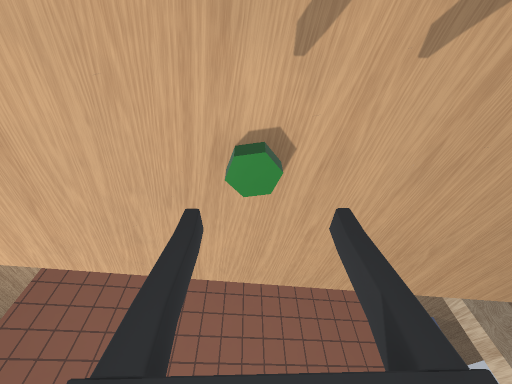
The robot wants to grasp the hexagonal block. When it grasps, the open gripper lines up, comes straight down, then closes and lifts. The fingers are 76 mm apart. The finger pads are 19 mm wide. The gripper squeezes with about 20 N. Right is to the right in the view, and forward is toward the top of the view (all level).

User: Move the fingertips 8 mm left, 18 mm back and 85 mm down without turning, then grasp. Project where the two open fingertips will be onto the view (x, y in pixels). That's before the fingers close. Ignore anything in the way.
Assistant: (211, 164) and (293, 165)

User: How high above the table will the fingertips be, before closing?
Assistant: 11 mm

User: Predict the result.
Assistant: It's held firmly, and lifts cleanly.

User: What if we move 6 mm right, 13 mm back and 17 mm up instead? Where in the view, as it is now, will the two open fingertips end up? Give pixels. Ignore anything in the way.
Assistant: (211, 258) and (346, 257)

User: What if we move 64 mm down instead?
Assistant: (215, 160) and (309, 160)
